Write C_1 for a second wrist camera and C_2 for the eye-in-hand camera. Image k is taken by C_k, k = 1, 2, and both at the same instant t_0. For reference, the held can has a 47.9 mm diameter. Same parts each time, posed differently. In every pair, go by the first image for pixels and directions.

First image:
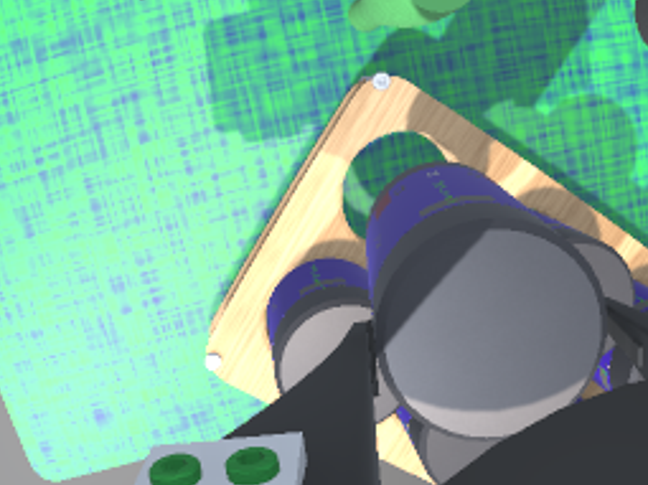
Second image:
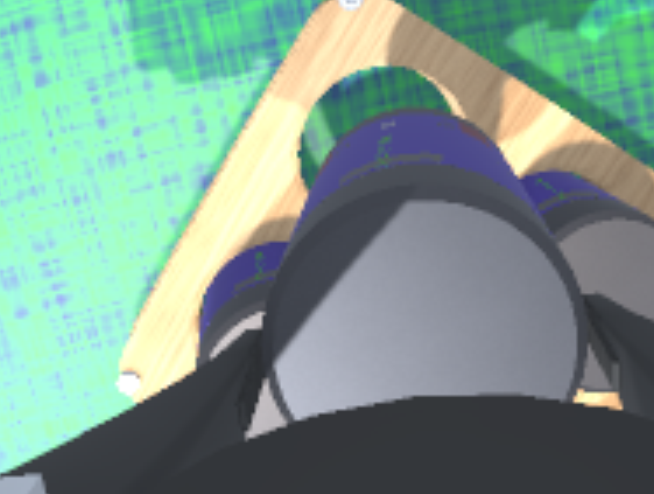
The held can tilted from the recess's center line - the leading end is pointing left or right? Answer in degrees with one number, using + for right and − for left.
8

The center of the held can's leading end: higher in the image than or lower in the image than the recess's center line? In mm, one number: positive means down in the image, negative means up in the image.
5

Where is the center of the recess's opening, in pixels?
(406, 195)

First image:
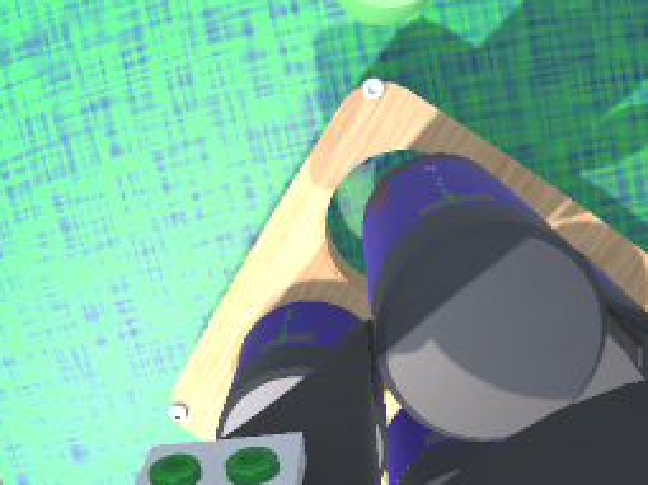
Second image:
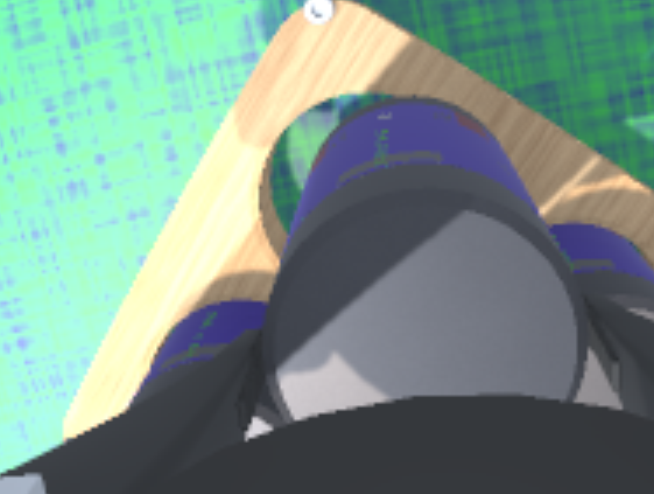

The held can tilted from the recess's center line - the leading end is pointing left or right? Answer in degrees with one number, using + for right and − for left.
-1

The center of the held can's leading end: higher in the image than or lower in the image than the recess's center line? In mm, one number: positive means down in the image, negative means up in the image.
-1

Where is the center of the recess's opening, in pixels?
(404, 228)

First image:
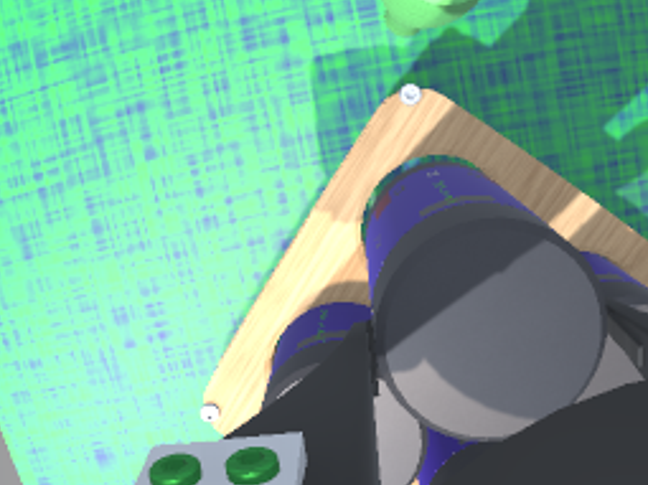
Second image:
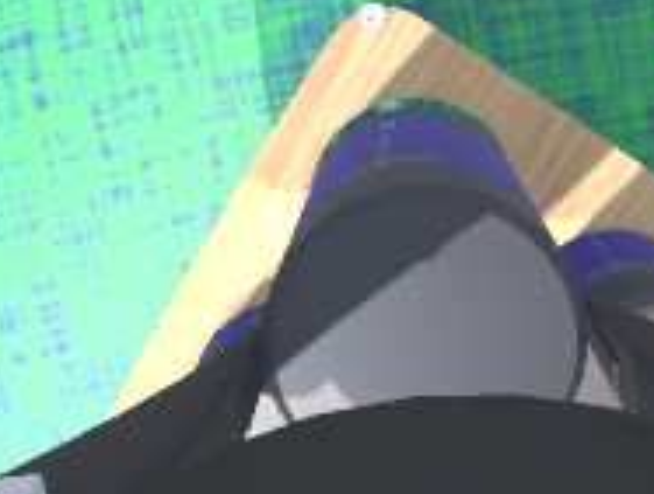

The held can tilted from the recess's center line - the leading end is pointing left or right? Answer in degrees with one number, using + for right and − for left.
0

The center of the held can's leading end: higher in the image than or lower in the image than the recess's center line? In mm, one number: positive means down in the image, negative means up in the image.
0

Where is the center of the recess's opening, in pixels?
(438, 231)

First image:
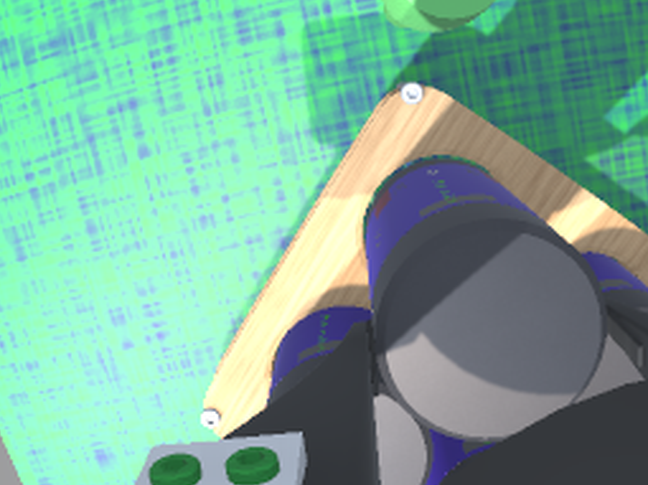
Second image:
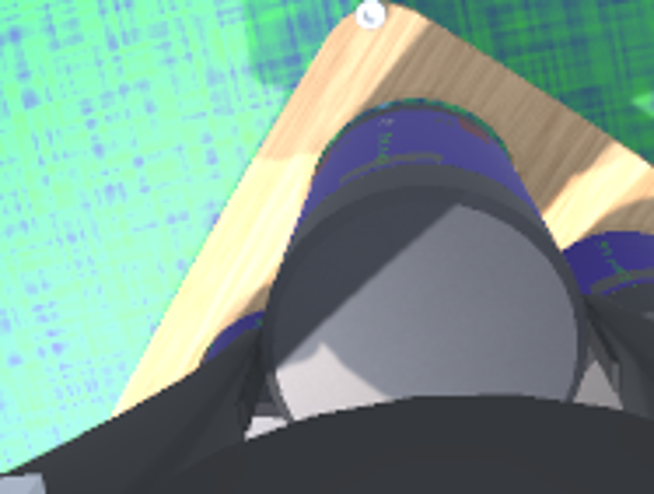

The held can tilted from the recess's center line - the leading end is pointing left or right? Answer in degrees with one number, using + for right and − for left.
0

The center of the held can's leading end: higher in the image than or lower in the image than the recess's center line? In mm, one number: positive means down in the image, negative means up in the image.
-1

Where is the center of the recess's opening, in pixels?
(441, 233)

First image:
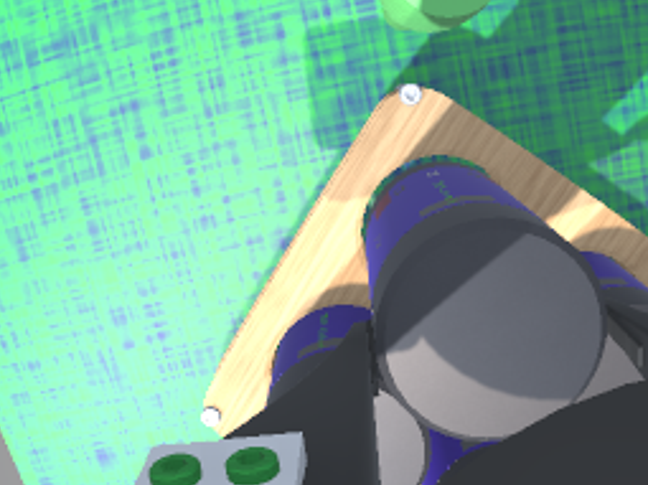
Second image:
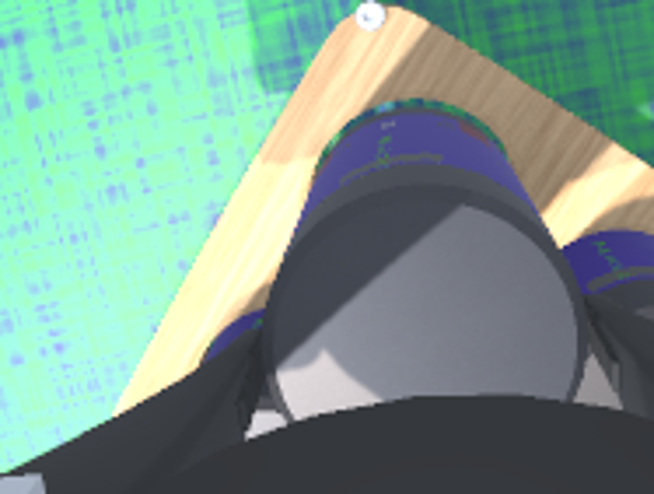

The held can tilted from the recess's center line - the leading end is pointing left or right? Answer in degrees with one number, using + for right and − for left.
0

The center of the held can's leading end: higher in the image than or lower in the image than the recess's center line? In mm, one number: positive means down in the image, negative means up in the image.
0

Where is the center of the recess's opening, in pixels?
(439, 233)

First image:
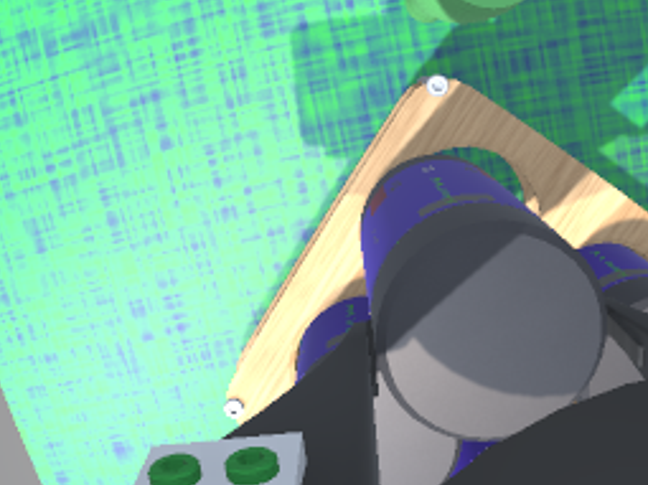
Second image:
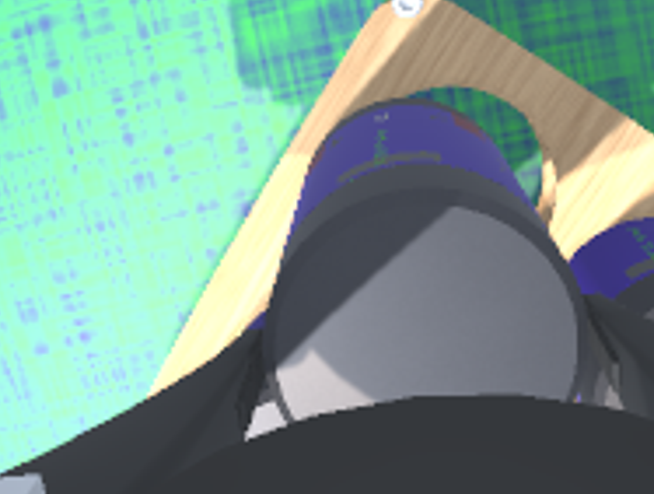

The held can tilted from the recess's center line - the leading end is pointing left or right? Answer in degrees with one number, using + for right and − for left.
-1

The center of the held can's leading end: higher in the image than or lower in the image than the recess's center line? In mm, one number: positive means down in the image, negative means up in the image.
0

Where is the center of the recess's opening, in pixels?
(465, 224)
